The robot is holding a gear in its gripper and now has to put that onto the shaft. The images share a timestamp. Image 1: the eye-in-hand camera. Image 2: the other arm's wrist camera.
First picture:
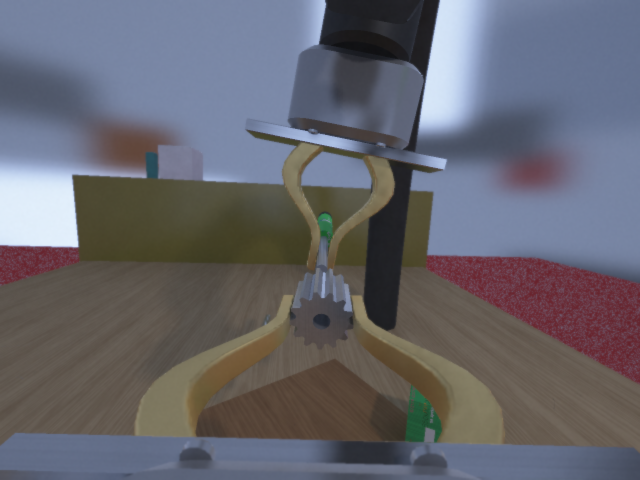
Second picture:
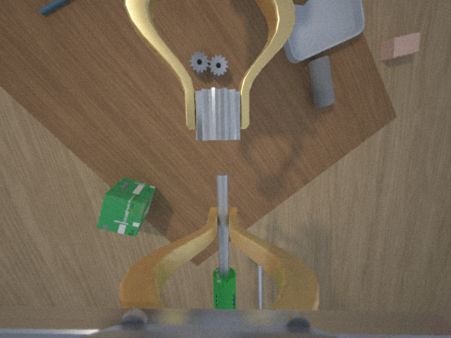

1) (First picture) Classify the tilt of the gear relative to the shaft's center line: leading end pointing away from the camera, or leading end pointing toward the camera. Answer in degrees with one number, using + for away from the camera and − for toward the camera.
0.0

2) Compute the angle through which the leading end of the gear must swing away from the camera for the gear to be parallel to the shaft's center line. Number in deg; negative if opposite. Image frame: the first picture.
0.0

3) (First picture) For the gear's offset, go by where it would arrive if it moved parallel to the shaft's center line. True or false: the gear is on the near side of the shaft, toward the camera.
False

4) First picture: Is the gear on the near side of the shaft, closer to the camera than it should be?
No
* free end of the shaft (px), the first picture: [321, 270]
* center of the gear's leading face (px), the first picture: [323, 292]
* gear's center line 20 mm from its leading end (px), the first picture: [321, 317]
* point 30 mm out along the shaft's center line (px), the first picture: [319, 299]
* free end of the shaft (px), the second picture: [222, 174]
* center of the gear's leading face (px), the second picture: [218, 139]
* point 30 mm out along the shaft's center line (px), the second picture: [220, 114]
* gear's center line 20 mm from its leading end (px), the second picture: [217, 99]
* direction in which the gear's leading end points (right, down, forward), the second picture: [0.01, 0.99, 0.16]
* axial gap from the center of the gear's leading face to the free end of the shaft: 17.8 mm
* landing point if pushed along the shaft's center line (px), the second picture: [219, 173]
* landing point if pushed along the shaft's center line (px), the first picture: [323, 276]
